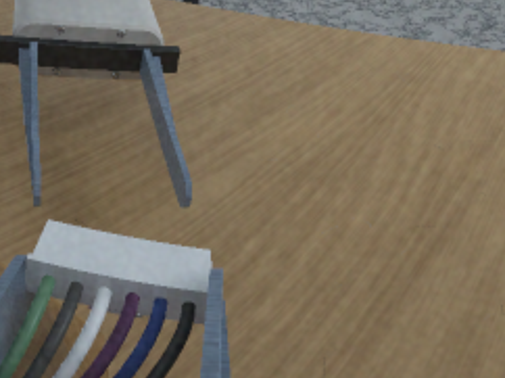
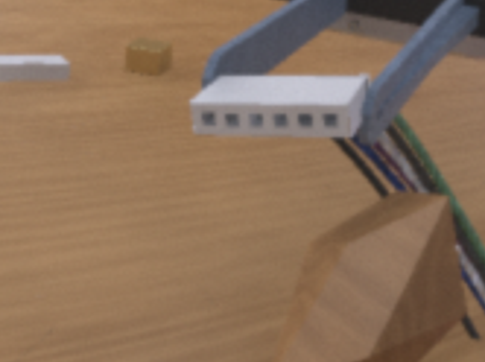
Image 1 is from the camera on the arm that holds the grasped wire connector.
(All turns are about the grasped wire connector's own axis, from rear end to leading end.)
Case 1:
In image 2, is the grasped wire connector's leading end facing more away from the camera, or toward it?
toward

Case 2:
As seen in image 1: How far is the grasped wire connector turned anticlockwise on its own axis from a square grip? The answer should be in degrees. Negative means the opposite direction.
-11.2
